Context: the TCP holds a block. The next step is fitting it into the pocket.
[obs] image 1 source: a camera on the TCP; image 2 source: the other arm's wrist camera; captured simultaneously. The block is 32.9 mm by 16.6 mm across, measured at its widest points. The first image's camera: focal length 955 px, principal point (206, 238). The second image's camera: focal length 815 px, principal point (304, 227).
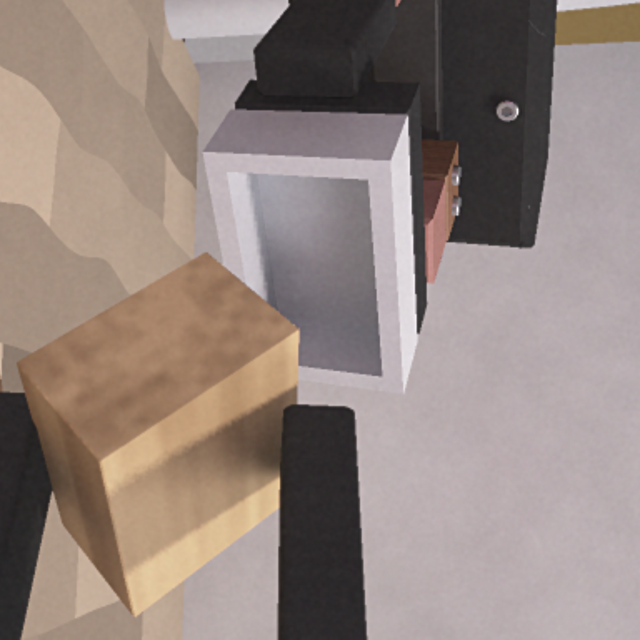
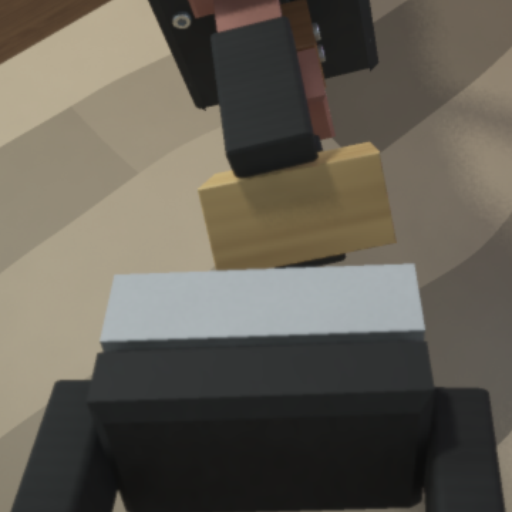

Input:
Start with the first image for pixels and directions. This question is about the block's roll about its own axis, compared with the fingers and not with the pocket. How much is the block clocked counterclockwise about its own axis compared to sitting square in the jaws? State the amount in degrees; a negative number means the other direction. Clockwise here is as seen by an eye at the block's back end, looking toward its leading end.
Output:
+3
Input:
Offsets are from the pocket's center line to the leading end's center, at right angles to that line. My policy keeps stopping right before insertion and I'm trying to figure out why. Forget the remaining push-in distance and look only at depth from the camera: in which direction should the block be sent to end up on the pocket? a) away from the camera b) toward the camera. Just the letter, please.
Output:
a
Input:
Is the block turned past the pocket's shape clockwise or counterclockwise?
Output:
clockwise
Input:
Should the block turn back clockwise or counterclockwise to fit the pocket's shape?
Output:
counterclockwise
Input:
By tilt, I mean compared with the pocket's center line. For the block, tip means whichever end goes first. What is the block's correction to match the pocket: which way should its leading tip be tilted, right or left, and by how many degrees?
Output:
Left, 30 degrees
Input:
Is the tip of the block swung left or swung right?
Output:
It's swung right.
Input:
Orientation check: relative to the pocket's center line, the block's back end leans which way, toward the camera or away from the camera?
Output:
away
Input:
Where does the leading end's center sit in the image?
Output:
(254, 378)
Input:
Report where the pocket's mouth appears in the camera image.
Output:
(308, 279)
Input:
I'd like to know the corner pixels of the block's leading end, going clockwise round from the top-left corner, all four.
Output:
(207, 251), (300, 328), (296, 494), (218, 417)
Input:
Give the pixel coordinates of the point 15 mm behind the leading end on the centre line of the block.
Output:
(159, 442)
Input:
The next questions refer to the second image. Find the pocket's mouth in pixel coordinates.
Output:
(270, 330)
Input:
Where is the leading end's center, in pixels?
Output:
(297, 216)
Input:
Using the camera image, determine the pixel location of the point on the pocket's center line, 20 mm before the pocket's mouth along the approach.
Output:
(271, 242)
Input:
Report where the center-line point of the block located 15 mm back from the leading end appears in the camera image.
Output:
(299, 204)
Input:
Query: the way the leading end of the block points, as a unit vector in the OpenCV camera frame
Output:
[-0.01, 0.17, -0.99]
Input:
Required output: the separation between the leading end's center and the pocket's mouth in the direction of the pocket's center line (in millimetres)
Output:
26.1
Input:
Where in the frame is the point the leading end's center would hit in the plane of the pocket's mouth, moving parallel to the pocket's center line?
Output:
(298, 328)
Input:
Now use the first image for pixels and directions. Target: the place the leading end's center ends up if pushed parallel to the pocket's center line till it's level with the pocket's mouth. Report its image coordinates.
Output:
(307, 255)
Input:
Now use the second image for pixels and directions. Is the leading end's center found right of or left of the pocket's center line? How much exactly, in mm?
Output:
4.5 mm right
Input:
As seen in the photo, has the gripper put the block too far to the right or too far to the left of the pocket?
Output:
It has put it too far to the right.
